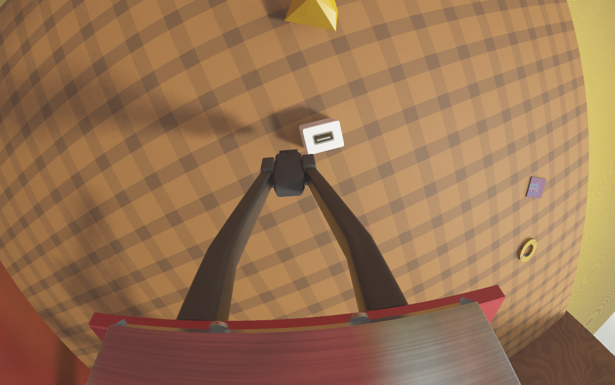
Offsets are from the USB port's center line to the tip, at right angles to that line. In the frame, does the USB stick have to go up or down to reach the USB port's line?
It has to go up in the frame.

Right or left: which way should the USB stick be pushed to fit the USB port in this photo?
It should be pushed to the right.

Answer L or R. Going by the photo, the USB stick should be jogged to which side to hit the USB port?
R

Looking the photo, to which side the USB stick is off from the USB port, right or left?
Left

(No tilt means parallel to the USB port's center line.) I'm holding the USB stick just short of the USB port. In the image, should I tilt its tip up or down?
Down

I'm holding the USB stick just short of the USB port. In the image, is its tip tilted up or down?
Up

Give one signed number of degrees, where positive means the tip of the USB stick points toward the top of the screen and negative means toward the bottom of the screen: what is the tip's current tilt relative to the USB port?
10

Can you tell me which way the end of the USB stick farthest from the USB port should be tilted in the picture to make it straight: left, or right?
Right

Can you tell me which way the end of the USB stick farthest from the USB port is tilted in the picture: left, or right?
Left

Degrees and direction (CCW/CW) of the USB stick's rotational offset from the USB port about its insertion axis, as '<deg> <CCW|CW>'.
9 CW

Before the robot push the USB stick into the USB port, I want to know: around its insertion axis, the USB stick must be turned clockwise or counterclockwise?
Counterclockwise
